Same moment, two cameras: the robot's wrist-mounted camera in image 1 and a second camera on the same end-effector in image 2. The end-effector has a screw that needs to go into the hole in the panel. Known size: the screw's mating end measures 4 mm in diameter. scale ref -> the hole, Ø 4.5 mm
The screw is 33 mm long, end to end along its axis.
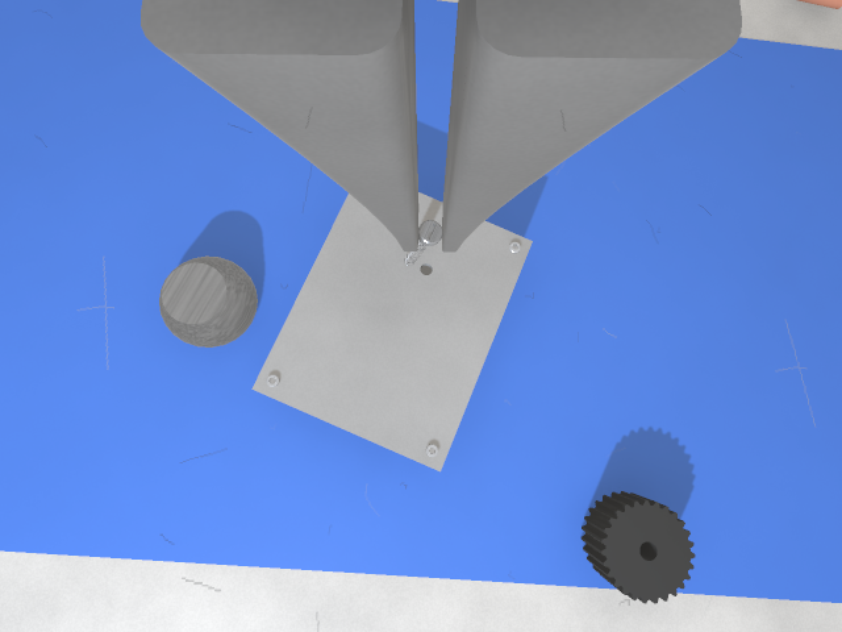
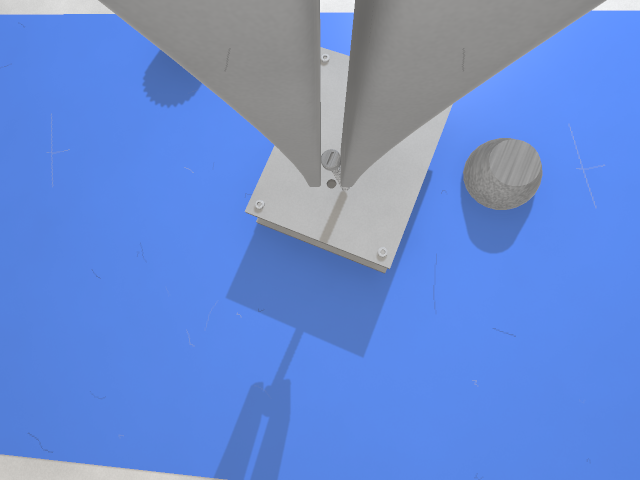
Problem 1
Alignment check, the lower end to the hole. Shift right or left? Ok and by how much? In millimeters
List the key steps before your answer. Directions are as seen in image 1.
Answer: Lower end at (409, 260), hole at (426, 269)
Gap along the axis ≈ 1.8 mm
Pushed straight in, it lands at (408, 262)
Its miss has a component of 18.5 px left
Scale that way ≈ 2.69 px/mm
Offset = 18.5 / 2.69 = 6.9 mm
So: 6.9 mm right
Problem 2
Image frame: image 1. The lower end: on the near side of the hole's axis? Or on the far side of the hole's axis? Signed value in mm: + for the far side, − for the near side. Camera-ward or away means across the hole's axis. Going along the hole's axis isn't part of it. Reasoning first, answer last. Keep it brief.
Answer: Image 1: lower end at (409, 260), hole at (426, 269)
Image 2: lower end at (345, 187), hole at (331, 183)
Let g be the gap along the axis, d the offset away from image 1's camera, and s the offset to the right in image 1
s ≈ -6.9 mm
In image 1 it looks 1.3 mm out along the axis: 0.28 g + 0.96 d + 0.07 s = 1.3
In image 2 it looks -2.5 mm out along the axis: 0.34 g - 0.9 d + 0.29 s = -2.5
Solving: g = 1.9 mm, d = 1.3 mm
So: 1.3
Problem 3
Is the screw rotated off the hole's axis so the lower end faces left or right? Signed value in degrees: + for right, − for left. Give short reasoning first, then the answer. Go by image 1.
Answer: Lower end at (409, 260)
30 mm back along its center line: (429, 234)
If it were straight, that would be at (413, 232)
The difference has a component of 16.2 px right
At about 3.25 px/mm, that's 16.2 / 3.25 = 5.0 mm
Its back end leans asin(5.0 / 30) = 10° that way, so its lower end points left
So: -10
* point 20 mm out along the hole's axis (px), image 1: (430, 252)
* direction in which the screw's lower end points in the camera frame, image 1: [-0.23, 0.16, 0.96]
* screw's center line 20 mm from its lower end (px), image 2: (337, 171)
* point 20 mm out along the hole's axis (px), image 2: (329, 167)
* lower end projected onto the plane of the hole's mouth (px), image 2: (345, 188)
